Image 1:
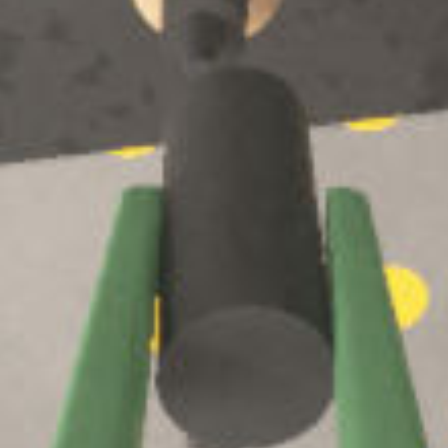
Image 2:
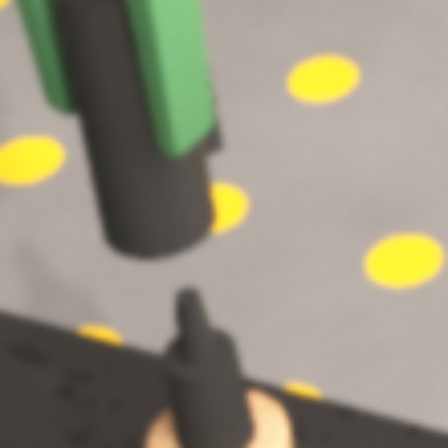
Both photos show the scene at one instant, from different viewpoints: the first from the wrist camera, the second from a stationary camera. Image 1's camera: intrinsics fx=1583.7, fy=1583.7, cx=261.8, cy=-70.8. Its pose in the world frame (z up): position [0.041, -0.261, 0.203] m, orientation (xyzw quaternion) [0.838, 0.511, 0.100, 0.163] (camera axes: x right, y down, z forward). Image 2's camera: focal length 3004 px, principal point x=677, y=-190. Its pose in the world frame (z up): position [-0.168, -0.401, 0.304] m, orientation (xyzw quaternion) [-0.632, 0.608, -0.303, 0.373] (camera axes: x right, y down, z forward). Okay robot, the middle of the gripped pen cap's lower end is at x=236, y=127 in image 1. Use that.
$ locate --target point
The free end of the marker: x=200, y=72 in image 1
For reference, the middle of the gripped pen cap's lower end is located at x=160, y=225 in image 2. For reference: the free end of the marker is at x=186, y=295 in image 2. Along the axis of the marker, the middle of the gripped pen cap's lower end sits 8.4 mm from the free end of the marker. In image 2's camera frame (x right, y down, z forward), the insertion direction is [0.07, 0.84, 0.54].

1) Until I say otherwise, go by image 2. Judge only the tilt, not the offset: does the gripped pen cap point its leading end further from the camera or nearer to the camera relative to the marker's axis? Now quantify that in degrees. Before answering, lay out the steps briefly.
If it were straight, the gripped pen cap would be seen about 51° from end-on
It's seen about 54° from end-on
Its back end leans 54 - 51 = 3° further from the camera, so its leading end points nearer to the camera
Answer: nearer, 3°
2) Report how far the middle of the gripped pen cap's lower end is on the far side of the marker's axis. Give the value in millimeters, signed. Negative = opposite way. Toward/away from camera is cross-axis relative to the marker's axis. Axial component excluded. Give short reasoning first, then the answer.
Image 2: leading end at x=160, y=225, marker at x=186, y=295
Image 1: leading end at x=236, y=127, marker at x=200, y=72
Let g be the gap along the axis, d the offset away from image 2's camera, and s the offset to the right in image 2
s ≈ -1.3 mm
In image 2 it looks 9.0 mm out along the axis: 0.76 g + 0.65 d = 9.0
In image 1 it looks 4.0 mm across the axis (right is positive): 0.79 d - 0.61 s = 4.0
Solving: g = 8.4 mm, d = 4.1 mm
Answer: 4.1
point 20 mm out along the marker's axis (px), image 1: x=192, y=172
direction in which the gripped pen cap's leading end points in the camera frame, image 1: [-0.04, -0.41, 0.91]
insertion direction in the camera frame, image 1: [0.00, -0.38, 0.93]
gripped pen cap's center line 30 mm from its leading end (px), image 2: x=119, y=23
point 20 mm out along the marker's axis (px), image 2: x=160, y=170
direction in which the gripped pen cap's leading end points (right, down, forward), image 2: [0.08, 0.87, 0.49]
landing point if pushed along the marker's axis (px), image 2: x=171, y=277
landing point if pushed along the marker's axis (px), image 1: x=237, y=87
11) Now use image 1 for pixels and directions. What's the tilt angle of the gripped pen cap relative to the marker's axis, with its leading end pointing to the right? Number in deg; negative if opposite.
-2
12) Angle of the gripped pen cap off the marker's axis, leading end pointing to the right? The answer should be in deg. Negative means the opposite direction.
-2
